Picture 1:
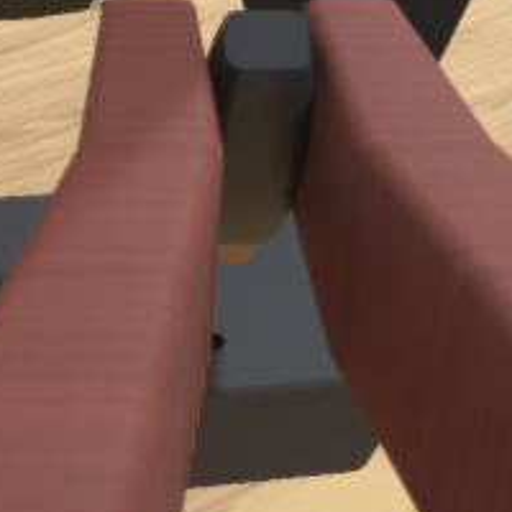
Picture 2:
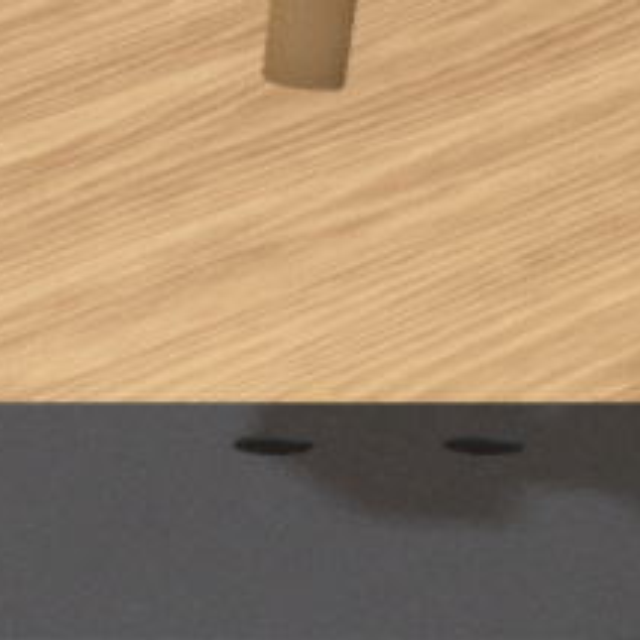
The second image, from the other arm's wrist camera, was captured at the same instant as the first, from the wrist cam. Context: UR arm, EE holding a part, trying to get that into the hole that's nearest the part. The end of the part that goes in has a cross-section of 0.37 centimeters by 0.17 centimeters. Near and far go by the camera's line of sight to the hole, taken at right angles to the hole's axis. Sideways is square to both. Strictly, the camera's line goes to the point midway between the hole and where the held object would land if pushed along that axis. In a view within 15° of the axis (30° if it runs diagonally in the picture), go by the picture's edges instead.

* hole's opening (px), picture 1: (203, 341)
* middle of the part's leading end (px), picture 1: (229, 255)
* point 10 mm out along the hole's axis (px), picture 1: (222, 288)
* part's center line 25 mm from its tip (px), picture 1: (262, 64)
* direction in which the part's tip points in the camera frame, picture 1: [0.00, 0.64, 0.77]
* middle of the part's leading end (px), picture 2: (302, 83)
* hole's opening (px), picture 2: (273, 445)
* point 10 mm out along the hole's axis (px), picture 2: (279, 248)
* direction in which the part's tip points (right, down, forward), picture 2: [-0.08, 0.78, 0.62]
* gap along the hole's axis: 17 mm
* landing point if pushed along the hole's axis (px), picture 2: (289, 437)
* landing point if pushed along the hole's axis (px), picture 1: (196, 350)
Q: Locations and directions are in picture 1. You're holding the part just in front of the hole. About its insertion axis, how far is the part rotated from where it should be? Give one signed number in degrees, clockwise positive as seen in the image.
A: +8°
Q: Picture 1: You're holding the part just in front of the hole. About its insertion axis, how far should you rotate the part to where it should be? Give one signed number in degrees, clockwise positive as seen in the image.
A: -8°
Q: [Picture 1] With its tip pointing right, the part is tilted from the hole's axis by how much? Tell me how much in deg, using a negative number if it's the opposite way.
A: 5
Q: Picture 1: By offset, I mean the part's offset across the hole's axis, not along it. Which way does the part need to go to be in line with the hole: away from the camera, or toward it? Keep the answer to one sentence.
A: It needs to go away from the camera.
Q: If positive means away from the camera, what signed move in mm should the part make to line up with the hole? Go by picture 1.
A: +1 mm
